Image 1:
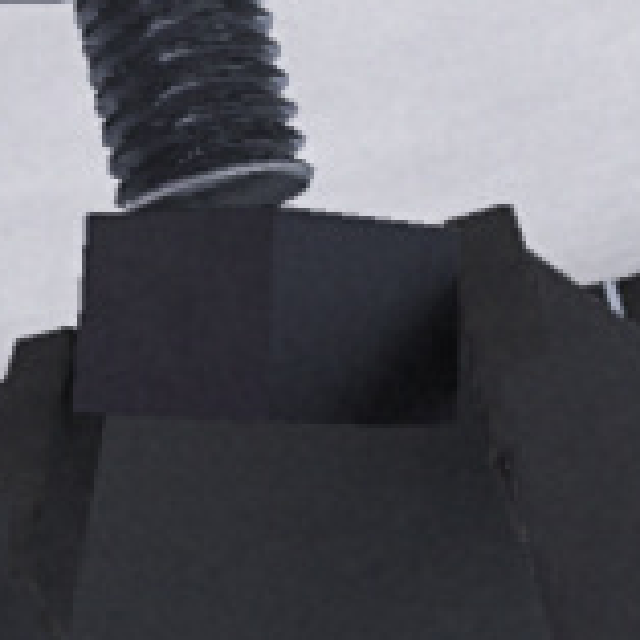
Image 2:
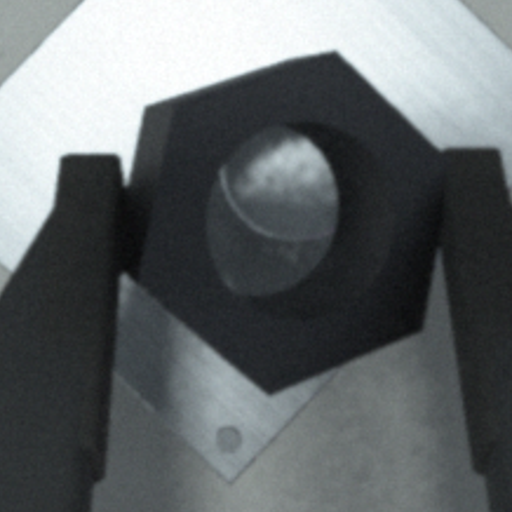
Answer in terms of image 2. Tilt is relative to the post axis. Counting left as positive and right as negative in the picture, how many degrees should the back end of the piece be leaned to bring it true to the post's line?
16.6°

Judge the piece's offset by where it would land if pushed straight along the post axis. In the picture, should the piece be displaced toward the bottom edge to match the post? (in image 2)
No

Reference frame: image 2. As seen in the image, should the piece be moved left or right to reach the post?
Right
